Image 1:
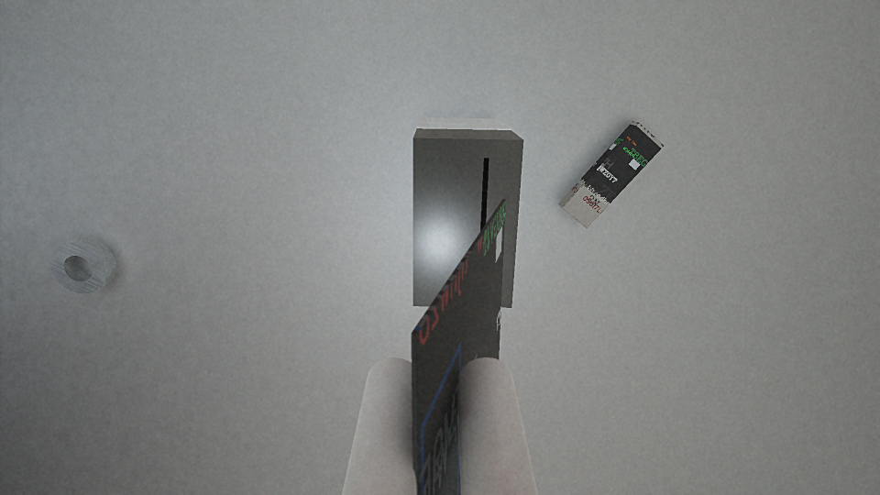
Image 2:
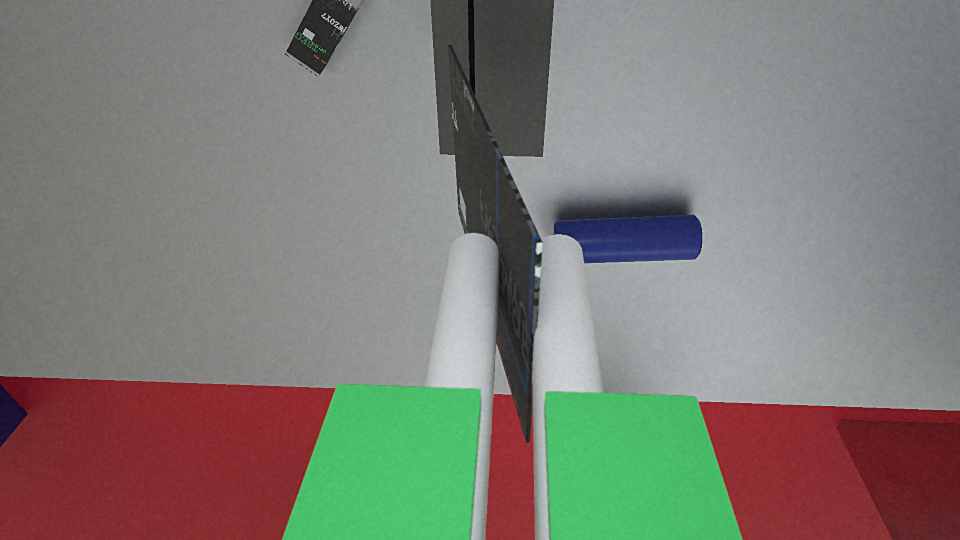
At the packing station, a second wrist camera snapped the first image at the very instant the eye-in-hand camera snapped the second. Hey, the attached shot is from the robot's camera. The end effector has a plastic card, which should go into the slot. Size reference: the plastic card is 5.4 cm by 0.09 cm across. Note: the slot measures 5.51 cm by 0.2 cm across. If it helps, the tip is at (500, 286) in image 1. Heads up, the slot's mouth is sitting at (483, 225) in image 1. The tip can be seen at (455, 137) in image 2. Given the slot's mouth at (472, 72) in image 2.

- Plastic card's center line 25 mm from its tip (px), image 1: (486, 321)
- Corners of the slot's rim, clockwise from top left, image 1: (483, 159), (488, 159), (482, 285), (478, 285)
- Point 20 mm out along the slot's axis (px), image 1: (487, 240)
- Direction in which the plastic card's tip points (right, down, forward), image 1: [0.26, -0.29, 0.92]
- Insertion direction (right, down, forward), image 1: [0.00, -0.33, 0.95]
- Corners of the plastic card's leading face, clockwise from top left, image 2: (448, 50), (451, 49), (460, 209), (458, 209)
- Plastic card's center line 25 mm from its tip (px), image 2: (470, 182)
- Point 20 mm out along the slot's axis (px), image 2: (467, 93)
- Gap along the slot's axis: 58.0 mm
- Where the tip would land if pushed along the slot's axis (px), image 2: (470, 66)
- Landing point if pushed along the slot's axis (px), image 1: (484, 230)
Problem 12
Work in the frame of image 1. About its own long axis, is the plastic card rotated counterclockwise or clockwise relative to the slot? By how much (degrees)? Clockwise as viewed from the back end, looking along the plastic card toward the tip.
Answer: Counterclockwise, 1 deg
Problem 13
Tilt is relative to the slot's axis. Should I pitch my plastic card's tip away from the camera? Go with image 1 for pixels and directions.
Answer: No.
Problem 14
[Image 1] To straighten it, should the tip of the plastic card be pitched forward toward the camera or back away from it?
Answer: The tip should be pitched forward toward the camera.
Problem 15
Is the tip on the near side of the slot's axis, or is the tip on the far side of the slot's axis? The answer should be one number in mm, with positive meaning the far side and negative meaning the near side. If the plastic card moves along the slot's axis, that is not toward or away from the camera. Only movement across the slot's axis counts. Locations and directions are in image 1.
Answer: 2.2
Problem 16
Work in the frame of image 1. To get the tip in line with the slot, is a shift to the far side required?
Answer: No
